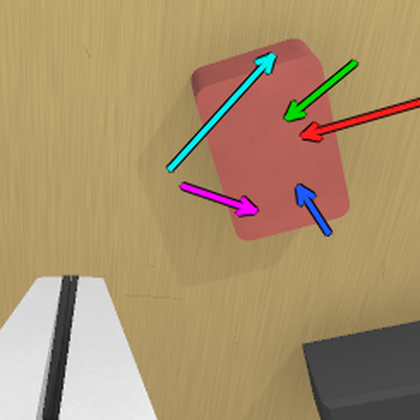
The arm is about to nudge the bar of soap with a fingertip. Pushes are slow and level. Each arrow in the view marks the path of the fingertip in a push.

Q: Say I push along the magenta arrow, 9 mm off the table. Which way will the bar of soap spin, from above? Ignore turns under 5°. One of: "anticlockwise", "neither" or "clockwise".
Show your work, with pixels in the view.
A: The push goes from (183, 186) to (254, 210).
In the view, it goes mostly right.
The center of mass is at (270, 143).
The push's line passes below the center of mass.
Pushing right, below the center of mass, turns it counterclockwise.
Answer: anticlockwise
